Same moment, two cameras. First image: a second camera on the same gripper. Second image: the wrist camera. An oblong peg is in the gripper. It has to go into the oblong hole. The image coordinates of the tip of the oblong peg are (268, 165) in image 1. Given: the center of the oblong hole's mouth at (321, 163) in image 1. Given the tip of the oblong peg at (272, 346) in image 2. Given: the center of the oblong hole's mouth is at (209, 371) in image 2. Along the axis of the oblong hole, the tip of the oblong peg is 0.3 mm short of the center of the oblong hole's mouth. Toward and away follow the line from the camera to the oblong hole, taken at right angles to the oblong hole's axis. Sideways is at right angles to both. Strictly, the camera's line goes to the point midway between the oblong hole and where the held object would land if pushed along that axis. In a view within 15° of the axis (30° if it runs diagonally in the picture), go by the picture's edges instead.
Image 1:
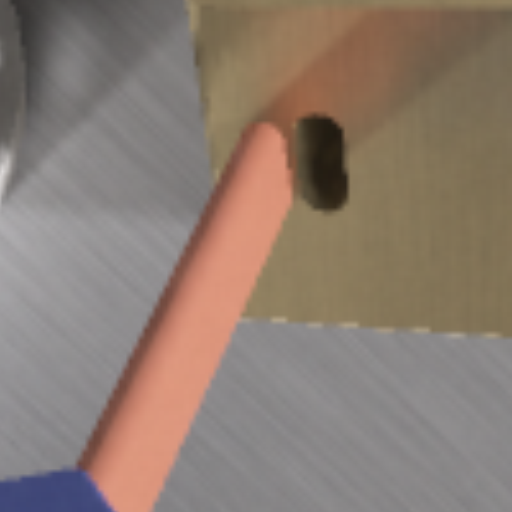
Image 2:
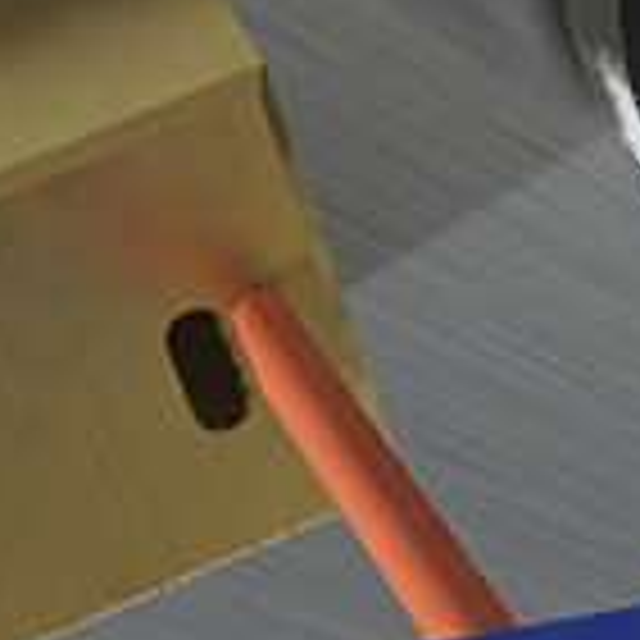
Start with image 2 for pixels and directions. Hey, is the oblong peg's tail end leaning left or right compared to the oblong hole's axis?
Right
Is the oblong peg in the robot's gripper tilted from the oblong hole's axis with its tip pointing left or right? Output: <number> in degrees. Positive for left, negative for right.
3
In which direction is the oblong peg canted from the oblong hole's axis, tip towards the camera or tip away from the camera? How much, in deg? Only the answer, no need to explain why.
Away, 1 degree
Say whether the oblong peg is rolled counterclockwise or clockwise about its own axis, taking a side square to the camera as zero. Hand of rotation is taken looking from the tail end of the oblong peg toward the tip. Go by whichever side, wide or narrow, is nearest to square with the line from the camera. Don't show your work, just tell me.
Clockwise
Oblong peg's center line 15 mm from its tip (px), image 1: (195, 317)
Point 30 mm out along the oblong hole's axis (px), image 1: (195, 492)
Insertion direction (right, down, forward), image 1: [0.36, -0.69, 0.63]
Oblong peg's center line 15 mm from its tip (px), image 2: (378, 499)
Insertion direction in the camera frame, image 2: [-0.36, -0.57, 0.74]
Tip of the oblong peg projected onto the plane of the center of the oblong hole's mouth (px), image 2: (271, 343)
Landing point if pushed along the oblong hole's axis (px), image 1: (269, 163)
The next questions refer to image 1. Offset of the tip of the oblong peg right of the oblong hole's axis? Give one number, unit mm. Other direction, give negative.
-3
